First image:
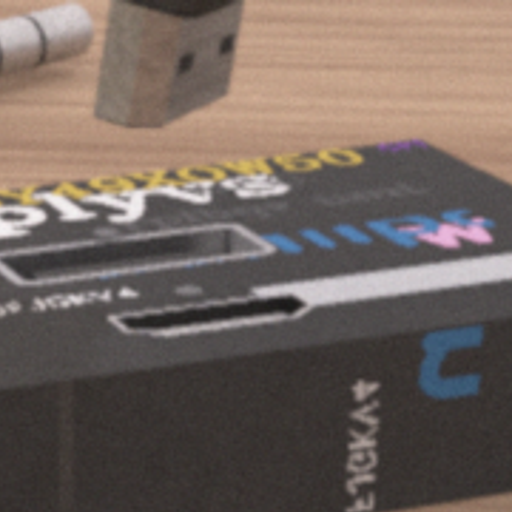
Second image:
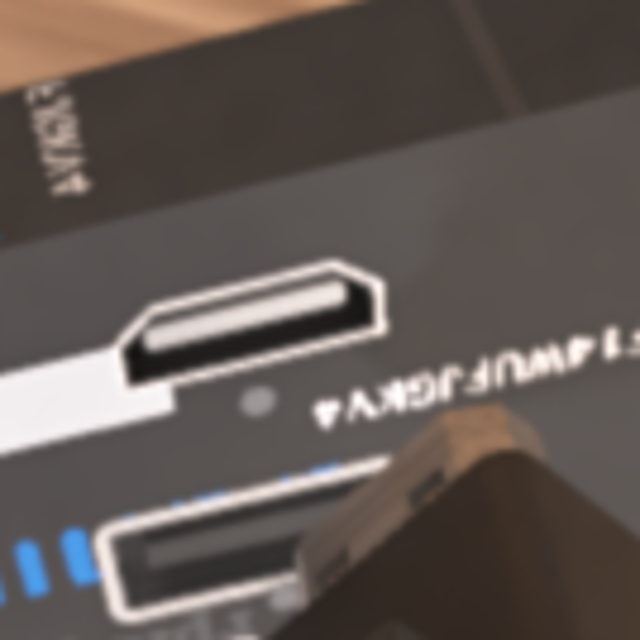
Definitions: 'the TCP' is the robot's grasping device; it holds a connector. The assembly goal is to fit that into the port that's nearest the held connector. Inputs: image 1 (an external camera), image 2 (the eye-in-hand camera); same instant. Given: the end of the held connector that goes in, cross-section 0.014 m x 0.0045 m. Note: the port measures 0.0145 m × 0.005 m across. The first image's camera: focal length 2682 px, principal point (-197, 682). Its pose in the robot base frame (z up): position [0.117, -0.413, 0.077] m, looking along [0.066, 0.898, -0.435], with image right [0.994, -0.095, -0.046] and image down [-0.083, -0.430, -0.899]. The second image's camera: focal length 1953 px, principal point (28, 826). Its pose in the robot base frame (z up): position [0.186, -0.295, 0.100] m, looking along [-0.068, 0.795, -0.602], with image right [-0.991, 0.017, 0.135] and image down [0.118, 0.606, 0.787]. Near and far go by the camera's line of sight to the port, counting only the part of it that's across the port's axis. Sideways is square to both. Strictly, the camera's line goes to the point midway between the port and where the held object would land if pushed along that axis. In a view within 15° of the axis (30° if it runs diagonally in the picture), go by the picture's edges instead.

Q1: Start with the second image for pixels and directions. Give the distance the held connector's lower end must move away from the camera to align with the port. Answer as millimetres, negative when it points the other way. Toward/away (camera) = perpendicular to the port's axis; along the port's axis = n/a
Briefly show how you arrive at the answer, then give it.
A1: The second image: leading end at (399, 498), port at (247, 325)
The first image: leading end at (168, 104), port at (216, 315)
Let g be the gap along the axis, d the offset away from the second image's camera, and s the offset to the right in the second image
s ≈ 4.5 mm
In the second image it looks 10.5 mm out along the axis: 0.65 g + 0.76 d - 0.02 s = 10.5
In the first image it looks 14.8 mm out along the axis: 0.95 g + 0.26 d - 0.17 s = 14.8
Solving: g = 16.4 mm, d = -0.1 mm
Final answer: 0.1
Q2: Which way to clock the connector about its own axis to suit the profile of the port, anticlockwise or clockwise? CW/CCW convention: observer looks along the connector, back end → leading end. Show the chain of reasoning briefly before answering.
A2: Across its leading end, its midline runs from (300, 583) to (506, 405)
Matched to the port, that would run from (259, 521) to (541, 474)
So it's rolled about 40° anticlockwise
Final answer: clockwise
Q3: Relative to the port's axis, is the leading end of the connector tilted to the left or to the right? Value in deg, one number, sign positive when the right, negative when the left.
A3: 5
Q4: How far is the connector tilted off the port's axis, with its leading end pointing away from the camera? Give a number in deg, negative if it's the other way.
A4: 8
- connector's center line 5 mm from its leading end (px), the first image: (179, 35)
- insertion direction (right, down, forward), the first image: [0.05, 0.90, 0.44]
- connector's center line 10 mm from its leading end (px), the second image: (428, 630)
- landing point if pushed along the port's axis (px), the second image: (324, 293)
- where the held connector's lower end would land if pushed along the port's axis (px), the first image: (165, 326)
